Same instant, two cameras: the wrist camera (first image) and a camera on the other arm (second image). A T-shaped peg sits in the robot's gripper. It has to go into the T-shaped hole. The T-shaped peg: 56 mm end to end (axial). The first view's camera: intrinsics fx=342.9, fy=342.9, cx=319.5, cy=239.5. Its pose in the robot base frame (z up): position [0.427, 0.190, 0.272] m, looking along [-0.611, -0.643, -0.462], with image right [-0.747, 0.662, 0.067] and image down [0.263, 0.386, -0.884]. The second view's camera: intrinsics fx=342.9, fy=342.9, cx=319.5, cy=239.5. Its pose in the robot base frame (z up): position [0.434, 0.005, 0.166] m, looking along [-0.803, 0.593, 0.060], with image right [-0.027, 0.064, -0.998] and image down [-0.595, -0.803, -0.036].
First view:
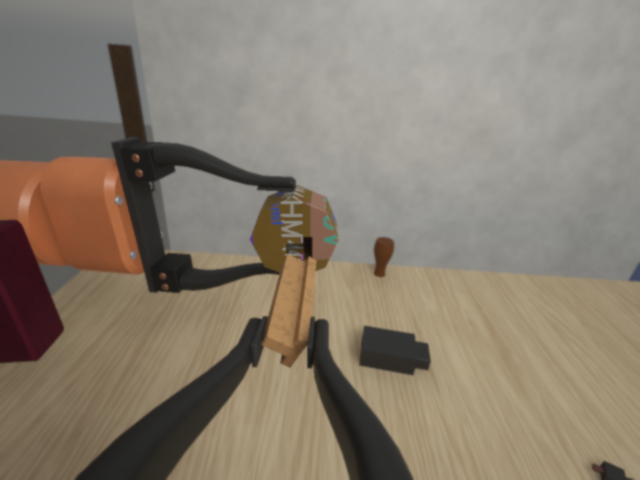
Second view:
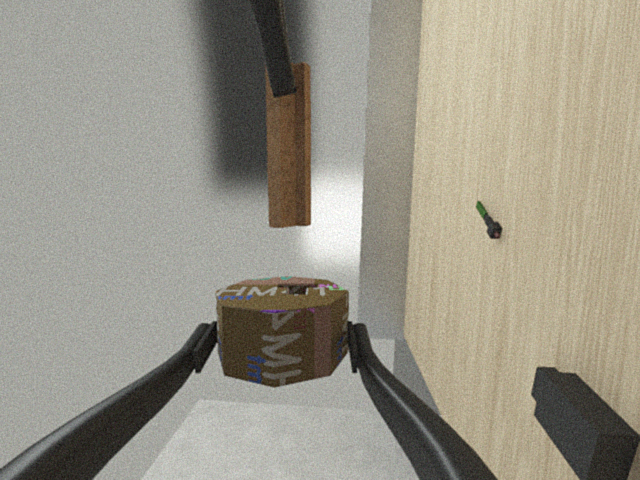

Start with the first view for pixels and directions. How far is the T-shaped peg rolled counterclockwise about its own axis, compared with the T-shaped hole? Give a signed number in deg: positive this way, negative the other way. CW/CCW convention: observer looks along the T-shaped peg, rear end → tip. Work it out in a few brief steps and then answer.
Across its tip, its midline runs from (286, 258) to (308, 269)
Matched to the T-shaped hole, that would run from (284, 263) to (310, 264)
So it's rolled about 30° clockwise
Final answer: -30

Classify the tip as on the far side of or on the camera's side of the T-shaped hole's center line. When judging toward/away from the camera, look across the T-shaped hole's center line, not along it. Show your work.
The first view: tip at (297, 263), T-shaped hole at (298, 249)
The second view: tip at (286, 226), T-shaped hole at (297, 288)
Let g be the gap along the axis, d the offset away from the first view's camera, and s the offset to the right in the first view
s ≈ 0.7 mm
In the first view it looks 6.9 mm out along the axis: 0.47 g + 0.88 d = 6.9
In the second view it looks 22.3 mm out along the axis: 0.97 g - 0.06 d + 0.25 s = 22.3
Solving: g = 22.5 mm, d = -4.2 mm
Final answer: camera's side

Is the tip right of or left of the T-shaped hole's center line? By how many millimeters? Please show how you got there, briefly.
Tip at (297, 263), T-shaped hole at (298, 249)
Gap along the axis ≈ 22.6 mm
Pushed straight in, it lands at (301, 242)
Its miss has a component of 1.3 px right
Scale that way ≈ 1.86 px/mm
Offset = 1.3 / 1.86 = 0.7 mm
Final answer: right, 0.7 mm

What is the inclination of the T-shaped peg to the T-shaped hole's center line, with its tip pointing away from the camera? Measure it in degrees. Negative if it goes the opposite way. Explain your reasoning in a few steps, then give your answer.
If it were straight, the T-shaped peg would be seen about 30° from end-on
It's seen about 30° from end-on
Its rear end leans 30 - 30 = 0°
Final answer: 0
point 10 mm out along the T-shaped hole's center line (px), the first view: (297, 258)
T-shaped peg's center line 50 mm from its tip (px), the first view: (284, 335)
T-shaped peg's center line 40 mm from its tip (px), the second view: (284, 111)
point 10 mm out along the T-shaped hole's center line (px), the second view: (297, 261)
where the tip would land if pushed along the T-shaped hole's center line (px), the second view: (286, 287)

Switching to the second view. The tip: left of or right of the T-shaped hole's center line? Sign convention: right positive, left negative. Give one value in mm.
-3.9
